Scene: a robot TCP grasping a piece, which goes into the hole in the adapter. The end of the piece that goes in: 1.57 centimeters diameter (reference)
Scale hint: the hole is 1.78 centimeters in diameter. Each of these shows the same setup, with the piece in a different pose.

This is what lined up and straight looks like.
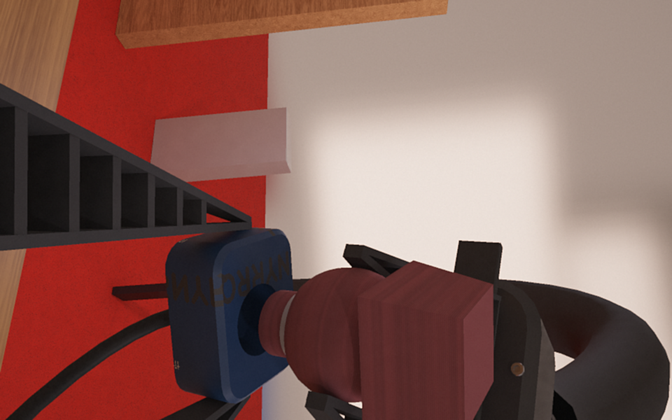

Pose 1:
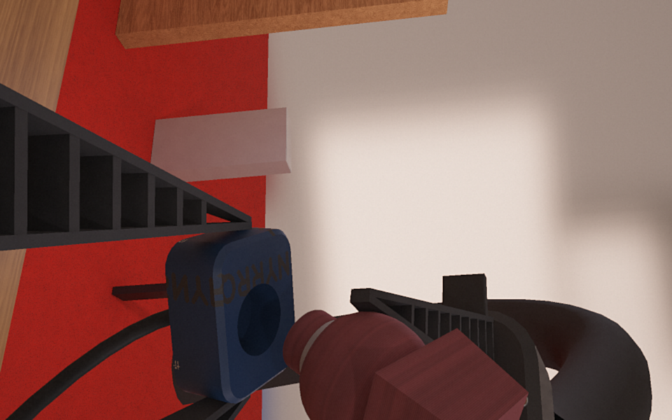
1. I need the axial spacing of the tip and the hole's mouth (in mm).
11.5

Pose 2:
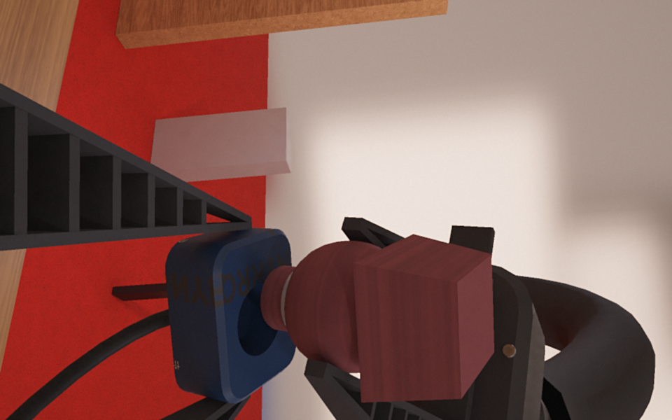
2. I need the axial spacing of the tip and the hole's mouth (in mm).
4.4

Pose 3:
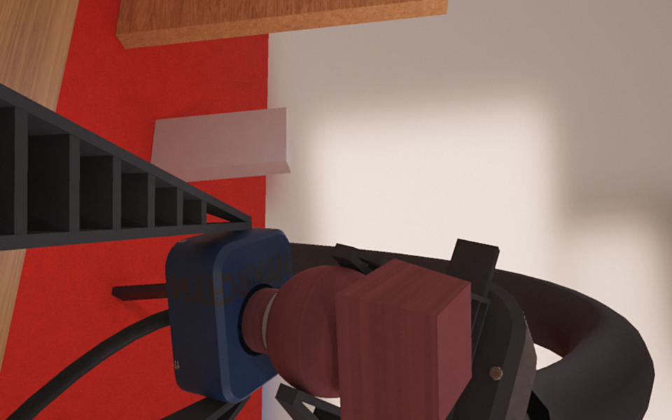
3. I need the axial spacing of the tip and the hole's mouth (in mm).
0.2

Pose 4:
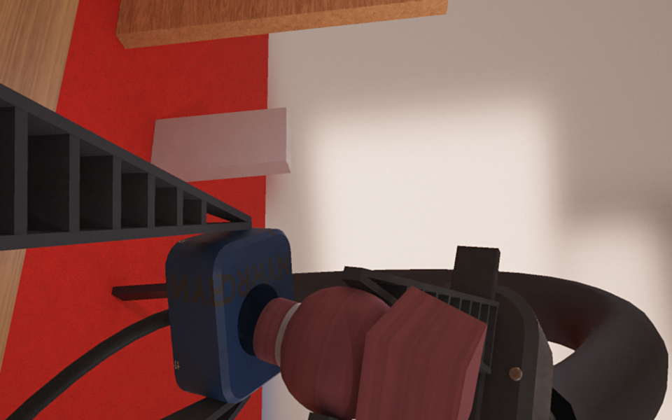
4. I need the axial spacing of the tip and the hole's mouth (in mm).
2.7
